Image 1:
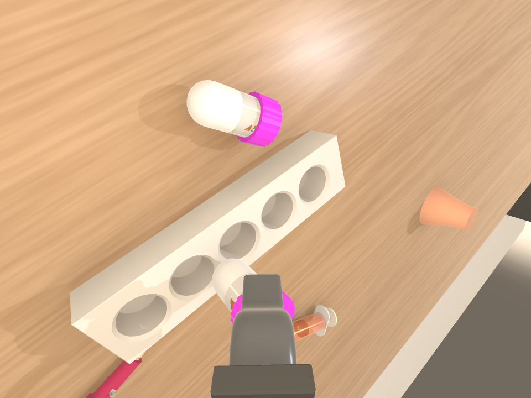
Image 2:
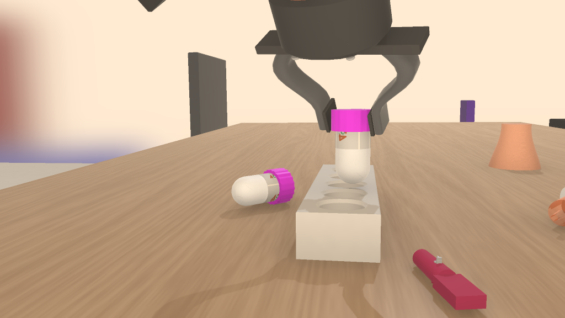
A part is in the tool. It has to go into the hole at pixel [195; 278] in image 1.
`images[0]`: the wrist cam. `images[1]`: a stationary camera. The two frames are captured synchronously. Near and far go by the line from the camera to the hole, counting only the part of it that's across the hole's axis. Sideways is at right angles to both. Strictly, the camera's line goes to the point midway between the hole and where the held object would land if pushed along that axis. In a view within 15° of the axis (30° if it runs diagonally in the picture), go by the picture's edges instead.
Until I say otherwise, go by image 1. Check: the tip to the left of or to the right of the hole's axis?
Right

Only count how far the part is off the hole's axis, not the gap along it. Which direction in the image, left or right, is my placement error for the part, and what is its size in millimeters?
Right, 16 mm

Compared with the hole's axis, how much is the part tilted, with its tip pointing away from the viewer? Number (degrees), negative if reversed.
0
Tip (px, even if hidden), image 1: (223,268)
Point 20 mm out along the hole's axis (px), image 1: (209,298)
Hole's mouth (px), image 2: (344,192)
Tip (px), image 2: (352,183)
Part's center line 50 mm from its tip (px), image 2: (353,110)
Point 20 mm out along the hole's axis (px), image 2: (344,162)
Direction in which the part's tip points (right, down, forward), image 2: [0.01, 0.99, 0.13]
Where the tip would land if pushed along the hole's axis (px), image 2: (352,188)
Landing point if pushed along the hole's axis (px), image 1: (221,265)

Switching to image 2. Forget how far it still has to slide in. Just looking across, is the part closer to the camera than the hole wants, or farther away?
farther away

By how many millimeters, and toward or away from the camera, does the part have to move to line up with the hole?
16 mm toward the camera.
